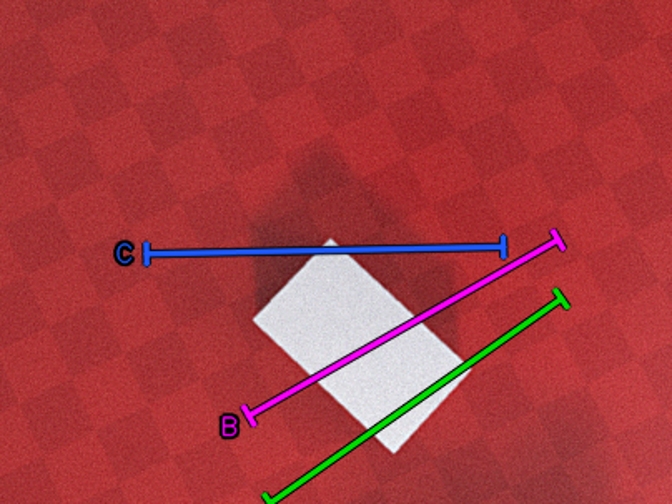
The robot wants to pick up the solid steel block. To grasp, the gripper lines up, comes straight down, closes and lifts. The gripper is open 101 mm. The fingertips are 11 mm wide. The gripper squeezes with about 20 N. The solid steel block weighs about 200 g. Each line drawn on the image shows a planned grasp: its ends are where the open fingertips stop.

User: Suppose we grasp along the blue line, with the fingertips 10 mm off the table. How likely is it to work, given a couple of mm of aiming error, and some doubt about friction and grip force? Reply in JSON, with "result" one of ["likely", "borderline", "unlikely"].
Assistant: {"result": "unlikely"}
